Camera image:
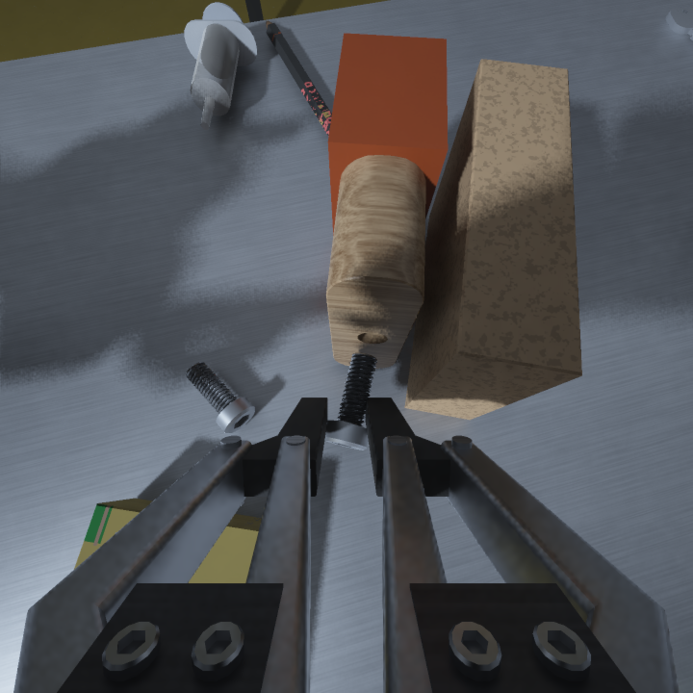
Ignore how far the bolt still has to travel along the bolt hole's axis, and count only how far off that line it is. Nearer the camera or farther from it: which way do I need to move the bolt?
Nearer the camera.
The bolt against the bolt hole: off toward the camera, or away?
away
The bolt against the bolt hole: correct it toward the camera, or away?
toward the camera
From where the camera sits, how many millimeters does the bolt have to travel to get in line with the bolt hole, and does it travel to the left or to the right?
2 mm, to the right
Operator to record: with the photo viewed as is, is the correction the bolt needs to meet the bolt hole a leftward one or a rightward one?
Rightward
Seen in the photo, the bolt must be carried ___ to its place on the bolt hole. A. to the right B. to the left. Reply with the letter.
A
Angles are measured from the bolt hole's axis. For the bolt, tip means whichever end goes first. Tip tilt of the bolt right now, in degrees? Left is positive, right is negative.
-8°
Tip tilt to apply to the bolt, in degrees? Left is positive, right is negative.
+8°
